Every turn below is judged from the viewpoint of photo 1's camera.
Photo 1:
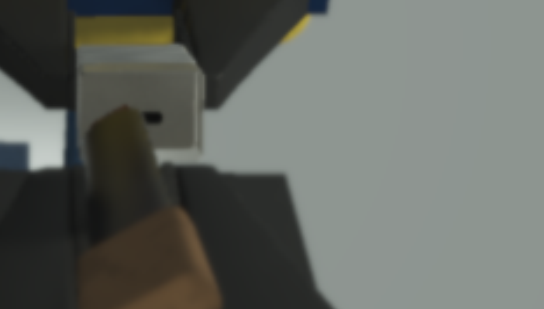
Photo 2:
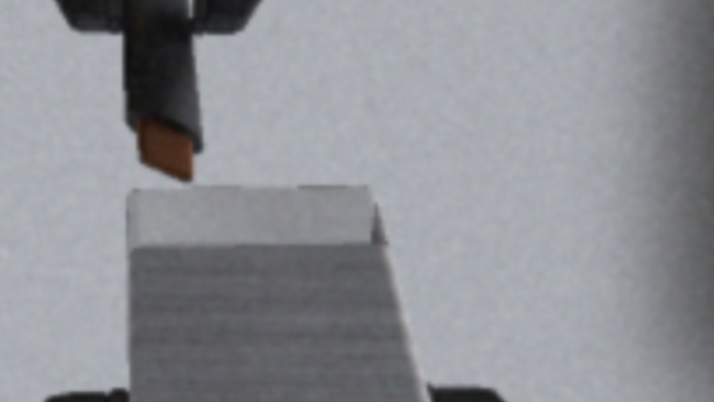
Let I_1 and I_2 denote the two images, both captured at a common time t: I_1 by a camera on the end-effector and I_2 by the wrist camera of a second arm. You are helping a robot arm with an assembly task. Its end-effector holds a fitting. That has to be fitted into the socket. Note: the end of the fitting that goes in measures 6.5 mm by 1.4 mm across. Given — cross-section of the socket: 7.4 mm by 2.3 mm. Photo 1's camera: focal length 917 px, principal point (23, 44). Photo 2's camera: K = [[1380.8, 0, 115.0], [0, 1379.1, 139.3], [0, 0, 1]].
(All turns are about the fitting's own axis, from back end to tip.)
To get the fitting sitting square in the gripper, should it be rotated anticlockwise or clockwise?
Clockwise
